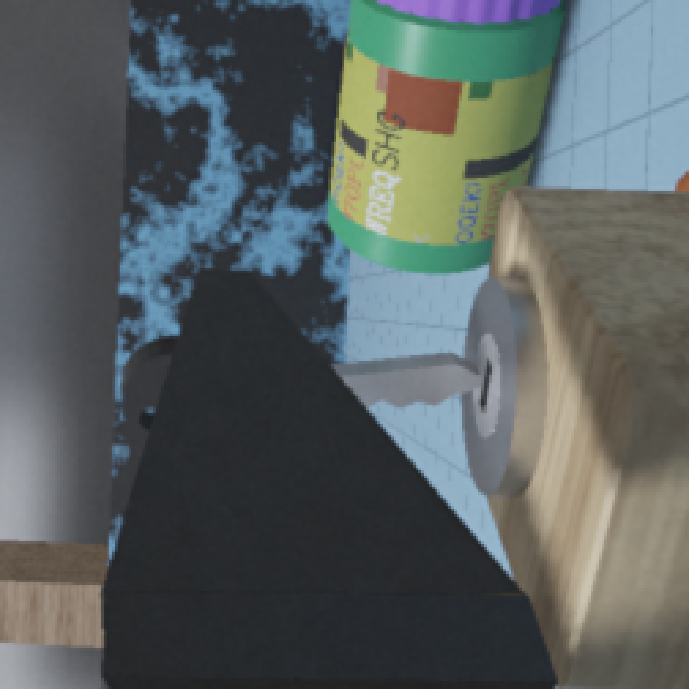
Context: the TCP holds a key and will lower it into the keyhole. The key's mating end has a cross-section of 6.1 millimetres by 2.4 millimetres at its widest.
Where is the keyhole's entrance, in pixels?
[486, 385]

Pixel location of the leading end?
[477, 375]

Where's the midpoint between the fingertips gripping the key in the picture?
[217, 370]

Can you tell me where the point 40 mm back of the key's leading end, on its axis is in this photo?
[139, 411]

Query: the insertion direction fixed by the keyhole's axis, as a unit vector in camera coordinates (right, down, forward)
[1.00, 0.04, -0.04]

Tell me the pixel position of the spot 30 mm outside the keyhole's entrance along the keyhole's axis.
[225, 374]

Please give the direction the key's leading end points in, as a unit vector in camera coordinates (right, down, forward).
[0.99, -0.11, -0.01]

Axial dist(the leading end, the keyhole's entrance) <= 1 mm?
yes

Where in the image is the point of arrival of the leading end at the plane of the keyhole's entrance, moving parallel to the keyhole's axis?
[480, 375]

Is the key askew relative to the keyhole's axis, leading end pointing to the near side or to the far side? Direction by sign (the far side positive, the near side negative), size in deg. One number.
1.3

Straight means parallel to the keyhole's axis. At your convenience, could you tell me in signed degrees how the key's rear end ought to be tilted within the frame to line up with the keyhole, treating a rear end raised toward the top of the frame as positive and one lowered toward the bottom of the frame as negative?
+8.4°

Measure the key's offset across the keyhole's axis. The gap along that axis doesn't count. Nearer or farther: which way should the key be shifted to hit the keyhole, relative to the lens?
Nearer

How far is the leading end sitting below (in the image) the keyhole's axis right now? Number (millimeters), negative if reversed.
-1

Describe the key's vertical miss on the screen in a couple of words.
Too far up
